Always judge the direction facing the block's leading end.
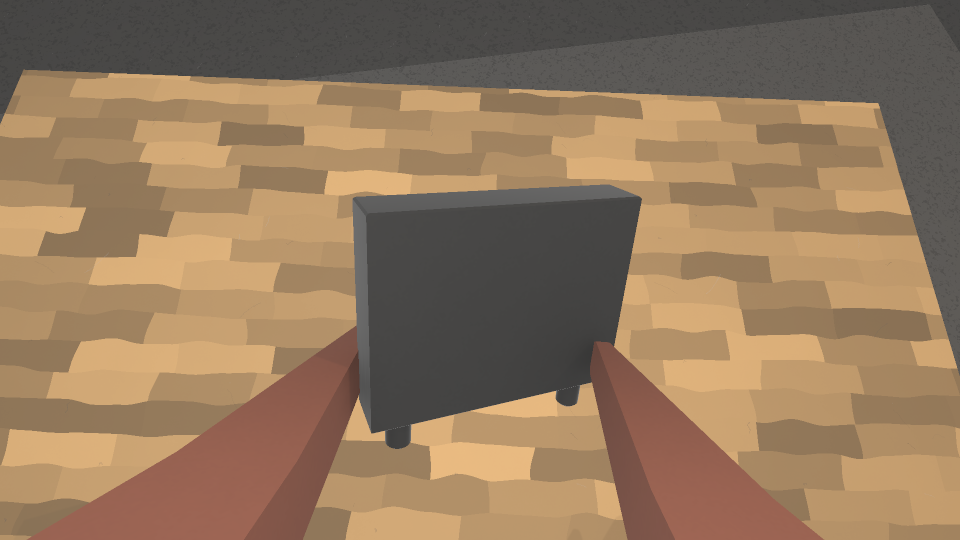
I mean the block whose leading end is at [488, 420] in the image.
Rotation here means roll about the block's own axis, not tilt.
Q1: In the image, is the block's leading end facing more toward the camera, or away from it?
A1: Away

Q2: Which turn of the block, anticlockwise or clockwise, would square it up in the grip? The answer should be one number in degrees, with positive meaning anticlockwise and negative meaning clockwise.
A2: 27

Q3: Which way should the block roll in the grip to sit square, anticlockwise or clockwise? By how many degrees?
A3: 27° anticlockwise
